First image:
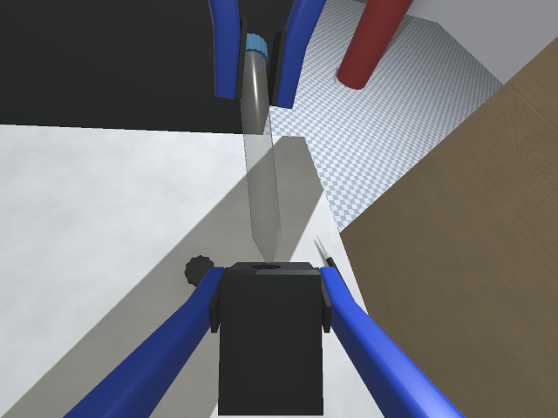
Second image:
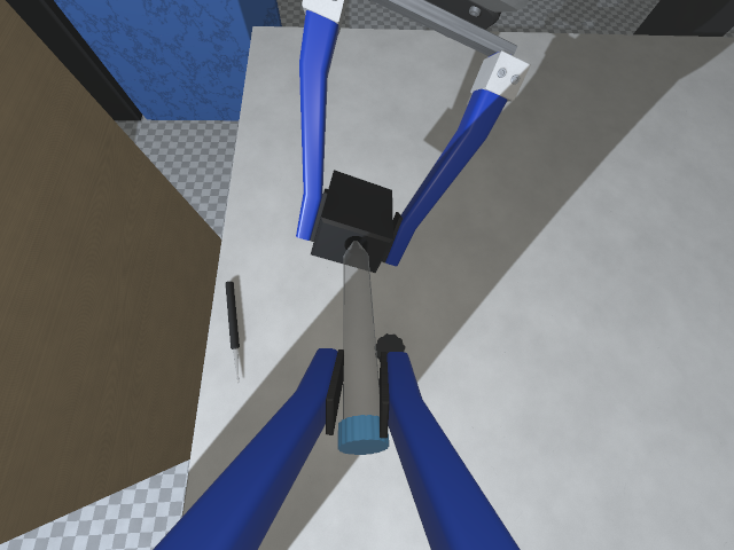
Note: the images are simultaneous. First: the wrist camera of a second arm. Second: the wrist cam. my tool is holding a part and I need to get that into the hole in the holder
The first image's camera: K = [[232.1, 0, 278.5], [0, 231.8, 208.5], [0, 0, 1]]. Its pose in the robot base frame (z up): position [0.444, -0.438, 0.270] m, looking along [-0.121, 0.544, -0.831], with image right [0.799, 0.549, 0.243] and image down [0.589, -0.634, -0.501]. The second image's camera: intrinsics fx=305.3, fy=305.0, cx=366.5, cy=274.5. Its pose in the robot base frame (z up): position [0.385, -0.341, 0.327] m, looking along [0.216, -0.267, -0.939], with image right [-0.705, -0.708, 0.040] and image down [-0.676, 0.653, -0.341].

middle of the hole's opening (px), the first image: x=266, y=266
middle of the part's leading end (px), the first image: x=269, y=262
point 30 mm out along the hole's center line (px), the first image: x=266, y=206
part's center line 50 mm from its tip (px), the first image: x=260, y=160
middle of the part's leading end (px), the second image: x=355, y=243
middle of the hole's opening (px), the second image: x=356, y=245
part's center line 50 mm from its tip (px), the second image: x=358, y=310
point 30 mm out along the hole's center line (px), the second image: x=352, y=281
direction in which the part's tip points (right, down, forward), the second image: [-0.05, -0.71, 0.70]
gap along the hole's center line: 2.6 mm
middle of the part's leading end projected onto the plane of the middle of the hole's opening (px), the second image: x=355, y=240
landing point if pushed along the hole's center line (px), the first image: x=269, y=268
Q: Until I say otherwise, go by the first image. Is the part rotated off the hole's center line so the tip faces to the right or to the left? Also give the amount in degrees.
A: right, 5.6 degrees
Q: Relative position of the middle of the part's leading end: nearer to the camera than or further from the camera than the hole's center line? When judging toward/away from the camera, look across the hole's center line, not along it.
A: nearer
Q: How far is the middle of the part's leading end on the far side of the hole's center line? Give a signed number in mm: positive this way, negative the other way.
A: -3.9
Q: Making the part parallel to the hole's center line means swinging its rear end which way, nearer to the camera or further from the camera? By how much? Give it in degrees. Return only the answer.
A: further, 1.2 degrees
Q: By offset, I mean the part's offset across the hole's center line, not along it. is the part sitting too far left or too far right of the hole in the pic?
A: too far right
